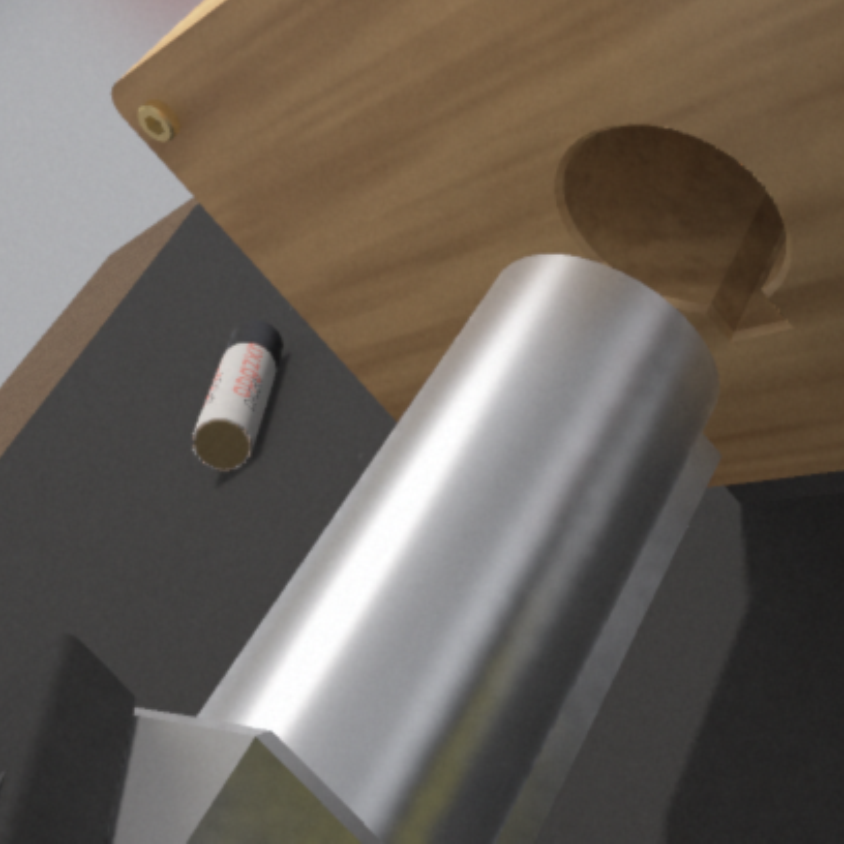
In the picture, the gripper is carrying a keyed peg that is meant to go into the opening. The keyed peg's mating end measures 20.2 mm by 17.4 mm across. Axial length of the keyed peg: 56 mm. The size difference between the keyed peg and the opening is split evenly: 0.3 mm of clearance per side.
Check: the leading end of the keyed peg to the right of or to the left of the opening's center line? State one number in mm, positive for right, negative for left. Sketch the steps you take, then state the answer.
Tip at (601,345), opening at (667,221)
Gap along the axis ≈ 13.6 mm
Pushed straight in, it lands at (669,223)
Its miss has a component of 2.3 px right
Scale that way ≈ 13.32 px/mm
Offset = 2.3 / 13.32 = 0.2 mm
Final answer: 0.2

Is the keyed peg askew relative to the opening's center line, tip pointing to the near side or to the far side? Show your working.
Tip at (601,345)
30 mm back along its center line: (384,710)
If it were straight, that would be at (396,709)
The difference has a component of 7.9 px to the far side
At about 6.37 px/mm, that's 7.9 / 6.37 = 1.2 mm
Its back end leans asin(1.2 / 30) = 2° that way, so its tip points to the near side
Final answer: near side

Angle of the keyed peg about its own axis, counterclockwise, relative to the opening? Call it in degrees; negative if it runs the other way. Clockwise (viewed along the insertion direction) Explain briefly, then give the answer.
Across its tip, its midline runs from (512,243) to (686,444)
Matched to the opening, that would run from (512,243) to (686,444)
So it's rolled about 0°
Final answer: 0
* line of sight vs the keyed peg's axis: 55°
